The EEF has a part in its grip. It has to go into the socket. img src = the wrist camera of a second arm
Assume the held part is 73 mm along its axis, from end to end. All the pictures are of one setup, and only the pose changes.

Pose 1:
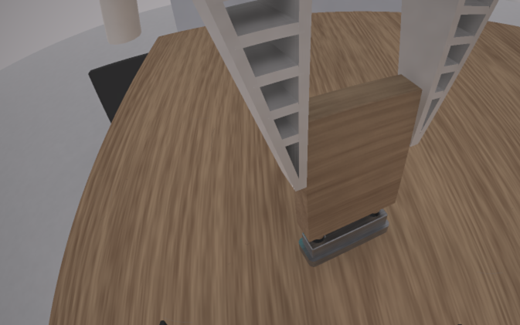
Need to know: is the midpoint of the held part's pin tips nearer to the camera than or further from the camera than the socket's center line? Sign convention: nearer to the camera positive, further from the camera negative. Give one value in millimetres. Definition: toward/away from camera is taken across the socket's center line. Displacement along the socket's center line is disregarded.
-0.2

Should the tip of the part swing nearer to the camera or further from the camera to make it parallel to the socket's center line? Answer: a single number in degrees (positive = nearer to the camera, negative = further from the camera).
-0.1

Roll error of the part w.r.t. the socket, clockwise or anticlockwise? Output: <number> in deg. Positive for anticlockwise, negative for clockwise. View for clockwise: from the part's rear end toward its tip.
0.0

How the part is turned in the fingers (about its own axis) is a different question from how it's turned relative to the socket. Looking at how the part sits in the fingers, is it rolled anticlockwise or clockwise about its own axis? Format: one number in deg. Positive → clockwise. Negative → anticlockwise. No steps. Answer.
0.0

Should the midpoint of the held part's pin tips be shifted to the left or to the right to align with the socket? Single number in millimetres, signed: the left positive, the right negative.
0.3
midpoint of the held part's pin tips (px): (346, 221)

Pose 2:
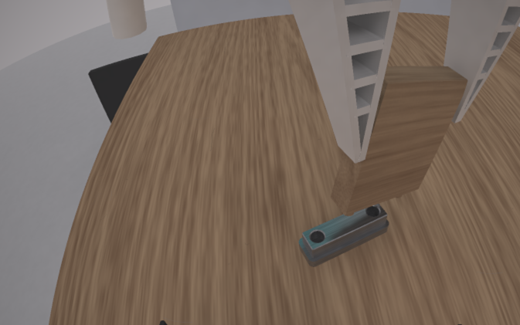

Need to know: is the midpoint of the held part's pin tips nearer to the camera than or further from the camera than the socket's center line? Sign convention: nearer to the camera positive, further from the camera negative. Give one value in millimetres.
-11.7

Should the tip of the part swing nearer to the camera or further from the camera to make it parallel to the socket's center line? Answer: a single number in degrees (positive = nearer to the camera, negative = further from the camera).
-6.2

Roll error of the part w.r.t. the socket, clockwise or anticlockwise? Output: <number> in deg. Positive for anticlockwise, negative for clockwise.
2.3

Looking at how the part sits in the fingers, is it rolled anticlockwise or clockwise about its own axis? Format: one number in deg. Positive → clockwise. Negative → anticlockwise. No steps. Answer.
0.1

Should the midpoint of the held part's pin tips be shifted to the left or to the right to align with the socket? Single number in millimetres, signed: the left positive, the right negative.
12.1
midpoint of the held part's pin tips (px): (373, 203)

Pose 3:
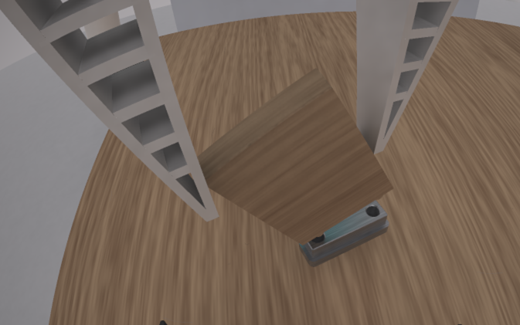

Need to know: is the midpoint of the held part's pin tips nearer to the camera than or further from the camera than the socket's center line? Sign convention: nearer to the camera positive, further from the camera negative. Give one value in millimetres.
2.5

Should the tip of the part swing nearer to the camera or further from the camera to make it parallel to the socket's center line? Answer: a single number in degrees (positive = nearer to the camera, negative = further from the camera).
16.7

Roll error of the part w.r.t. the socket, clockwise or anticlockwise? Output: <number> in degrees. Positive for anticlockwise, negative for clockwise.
-8.2

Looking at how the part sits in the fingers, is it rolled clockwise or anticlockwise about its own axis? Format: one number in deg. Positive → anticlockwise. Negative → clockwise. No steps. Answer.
-8.6

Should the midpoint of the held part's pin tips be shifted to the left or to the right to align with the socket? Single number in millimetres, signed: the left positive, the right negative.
0.4
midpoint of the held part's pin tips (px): (347, 213)

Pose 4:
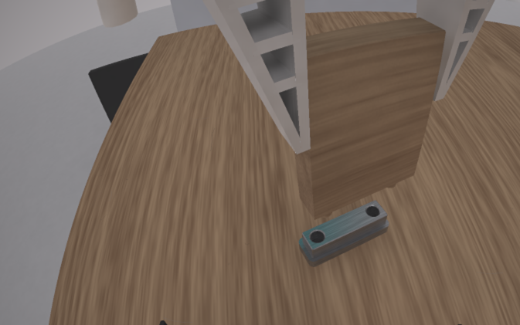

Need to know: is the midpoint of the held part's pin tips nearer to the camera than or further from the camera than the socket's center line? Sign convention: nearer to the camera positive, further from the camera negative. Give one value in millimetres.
5.7

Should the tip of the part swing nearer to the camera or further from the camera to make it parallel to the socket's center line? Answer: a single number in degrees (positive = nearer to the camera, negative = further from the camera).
0.8

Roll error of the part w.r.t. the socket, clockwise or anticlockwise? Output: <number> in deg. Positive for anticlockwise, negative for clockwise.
-0.1

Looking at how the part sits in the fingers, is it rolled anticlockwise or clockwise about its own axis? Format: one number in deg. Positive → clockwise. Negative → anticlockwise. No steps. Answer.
0.0

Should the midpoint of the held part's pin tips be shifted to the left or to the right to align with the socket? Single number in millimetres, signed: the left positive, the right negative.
4.2
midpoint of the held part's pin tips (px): (358, 197)

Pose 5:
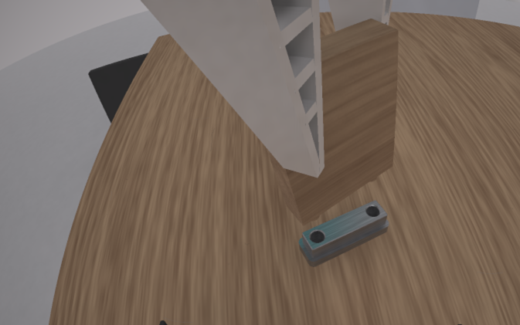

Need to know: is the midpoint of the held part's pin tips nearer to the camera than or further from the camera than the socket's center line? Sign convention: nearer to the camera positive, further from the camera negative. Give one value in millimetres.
1.7

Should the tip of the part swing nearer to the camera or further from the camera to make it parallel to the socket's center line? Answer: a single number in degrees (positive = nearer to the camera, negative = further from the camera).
4.7

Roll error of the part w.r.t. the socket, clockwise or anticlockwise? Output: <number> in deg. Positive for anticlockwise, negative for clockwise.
6.9

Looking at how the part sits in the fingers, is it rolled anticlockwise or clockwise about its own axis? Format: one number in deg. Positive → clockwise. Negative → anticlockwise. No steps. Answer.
28.3

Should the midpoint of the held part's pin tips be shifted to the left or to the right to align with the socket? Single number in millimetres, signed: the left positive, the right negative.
-2.7
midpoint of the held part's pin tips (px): (342, 195)

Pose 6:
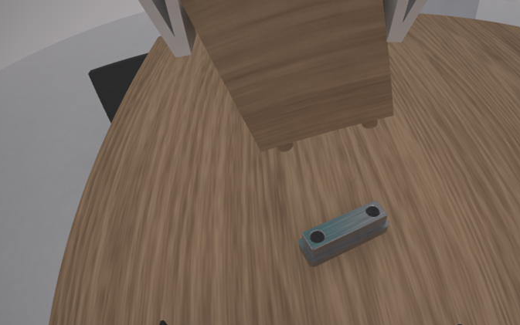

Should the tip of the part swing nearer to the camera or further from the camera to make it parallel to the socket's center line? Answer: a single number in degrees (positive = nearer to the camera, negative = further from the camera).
7.8

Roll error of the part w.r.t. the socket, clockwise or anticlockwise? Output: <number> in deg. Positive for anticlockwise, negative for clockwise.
-19.3

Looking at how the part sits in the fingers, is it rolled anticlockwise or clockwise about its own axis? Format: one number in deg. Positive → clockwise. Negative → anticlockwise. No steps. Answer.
-0.6

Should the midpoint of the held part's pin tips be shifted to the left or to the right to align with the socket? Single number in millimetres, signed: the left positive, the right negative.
-9.9
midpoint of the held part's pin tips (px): (327, 134)

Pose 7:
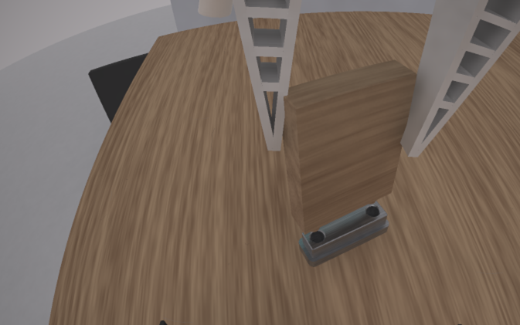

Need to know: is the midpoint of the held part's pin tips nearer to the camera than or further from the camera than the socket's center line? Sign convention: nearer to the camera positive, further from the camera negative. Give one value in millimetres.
-1.0

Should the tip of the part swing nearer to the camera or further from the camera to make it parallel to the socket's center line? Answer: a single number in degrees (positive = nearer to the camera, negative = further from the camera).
0.0

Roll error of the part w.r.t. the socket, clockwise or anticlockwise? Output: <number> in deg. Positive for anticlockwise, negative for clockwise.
1.9

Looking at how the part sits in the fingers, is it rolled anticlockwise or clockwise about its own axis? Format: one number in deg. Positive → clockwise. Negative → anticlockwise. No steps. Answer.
-22.3

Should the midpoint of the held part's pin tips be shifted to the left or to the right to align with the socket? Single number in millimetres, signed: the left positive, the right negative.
-2.2
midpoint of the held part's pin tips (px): (342, 213)

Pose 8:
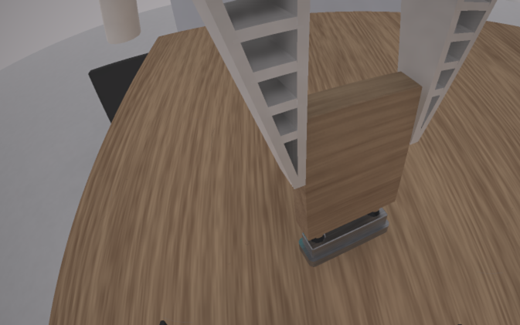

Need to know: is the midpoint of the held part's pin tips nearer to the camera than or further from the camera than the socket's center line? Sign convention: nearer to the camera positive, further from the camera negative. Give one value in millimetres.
0.0

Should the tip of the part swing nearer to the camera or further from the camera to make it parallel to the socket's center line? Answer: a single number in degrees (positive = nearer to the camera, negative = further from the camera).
0.0

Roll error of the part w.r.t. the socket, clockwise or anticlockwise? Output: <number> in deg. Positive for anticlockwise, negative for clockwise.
0.0

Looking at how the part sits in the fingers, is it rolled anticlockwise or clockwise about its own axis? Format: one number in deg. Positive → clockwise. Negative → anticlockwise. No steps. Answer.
0.0

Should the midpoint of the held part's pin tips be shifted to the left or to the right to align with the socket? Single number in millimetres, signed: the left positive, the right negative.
0.0
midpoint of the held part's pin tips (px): (346, 220)
